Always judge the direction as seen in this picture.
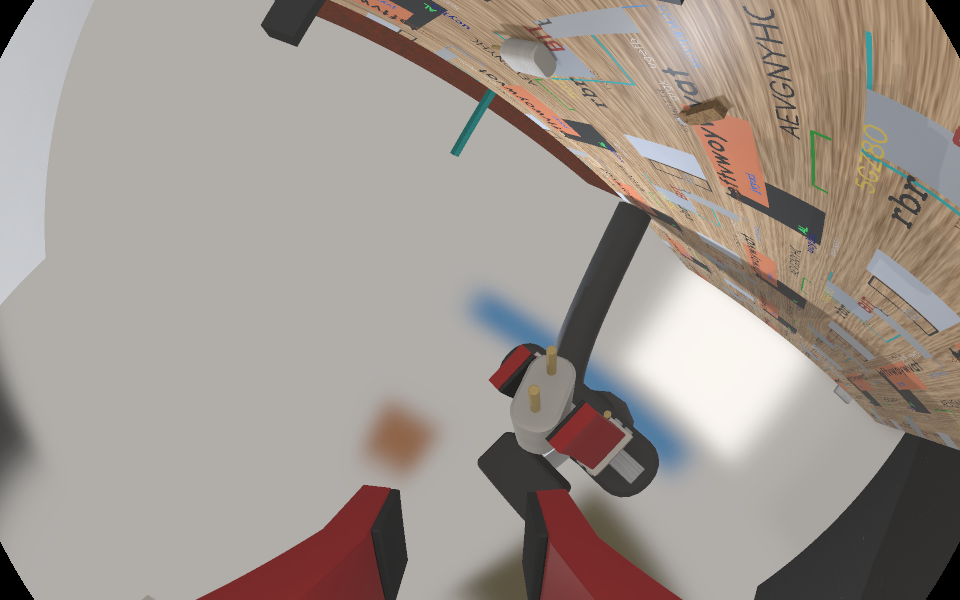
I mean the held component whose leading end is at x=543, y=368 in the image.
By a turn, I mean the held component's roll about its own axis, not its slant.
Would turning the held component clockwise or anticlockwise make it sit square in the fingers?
clockwise
